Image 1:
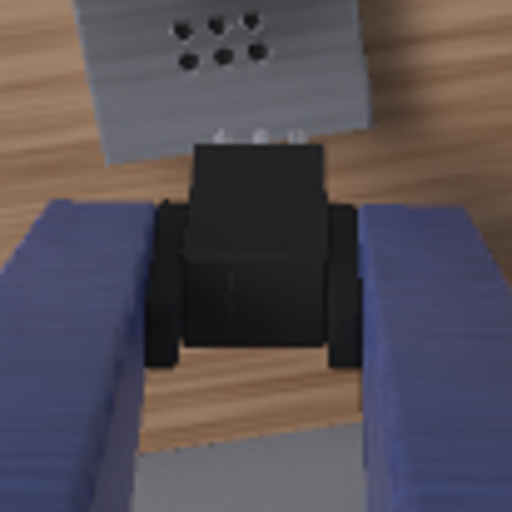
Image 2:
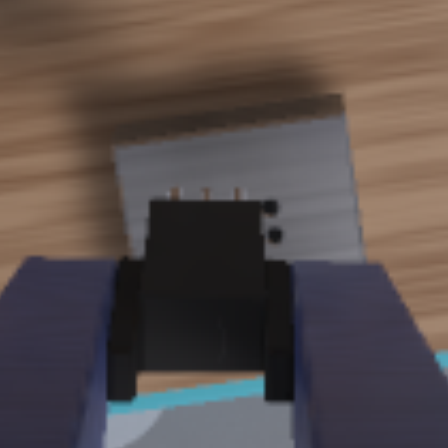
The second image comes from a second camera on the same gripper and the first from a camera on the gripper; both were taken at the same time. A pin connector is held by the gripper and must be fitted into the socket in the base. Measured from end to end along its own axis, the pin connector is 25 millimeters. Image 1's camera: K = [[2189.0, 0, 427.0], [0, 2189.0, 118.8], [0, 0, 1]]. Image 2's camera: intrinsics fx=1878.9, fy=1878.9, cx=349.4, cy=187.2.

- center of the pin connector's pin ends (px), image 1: x=261, y=152
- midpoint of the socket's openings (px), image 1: x=221, y=42
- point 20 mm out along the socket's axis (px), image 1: x=215, y=161
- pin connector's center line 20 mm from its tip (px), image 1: x=256, y=270
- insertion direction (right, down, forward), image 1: [-0.07, -0.42, 0.91]
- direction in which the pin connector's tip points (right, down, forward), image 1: [-0.06, -0.35, 0.94]
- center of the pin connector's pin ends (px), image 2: x=207, y=207
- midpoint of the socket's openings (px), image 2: x=243, y=225
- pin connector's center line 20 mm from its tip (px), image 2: x=203, y=307
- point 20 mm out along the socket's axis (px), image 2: x=241, y=303
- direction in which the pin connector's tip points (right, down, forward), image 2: [-0.06, -0.35, 0.94]
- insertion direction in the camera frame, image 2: [-0.04, -0.28, 0.96]
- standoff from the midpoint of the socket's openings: 9 mm
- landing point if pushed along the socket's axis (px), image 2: x=210, y=176
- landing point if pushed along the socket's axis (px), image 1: x=261, y=97
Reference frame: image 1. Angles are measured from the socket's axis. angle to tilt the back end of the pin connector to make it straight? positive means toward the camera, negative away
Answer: -4°
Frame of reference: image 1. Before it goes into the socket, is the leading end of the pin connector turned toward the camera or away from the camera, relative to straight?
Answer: away
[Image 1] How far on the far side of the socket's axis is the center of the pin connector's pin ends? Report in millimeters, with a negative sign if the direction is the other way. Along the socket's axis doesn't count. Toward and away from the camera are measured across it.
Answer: 4
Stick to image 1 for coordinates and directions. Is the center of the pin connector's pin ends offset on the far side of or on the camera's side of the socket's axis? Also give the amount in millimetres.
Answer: far side, 4 mm
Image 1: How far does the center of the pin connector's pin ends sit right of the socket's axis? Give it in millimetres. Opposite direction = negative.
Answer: 3
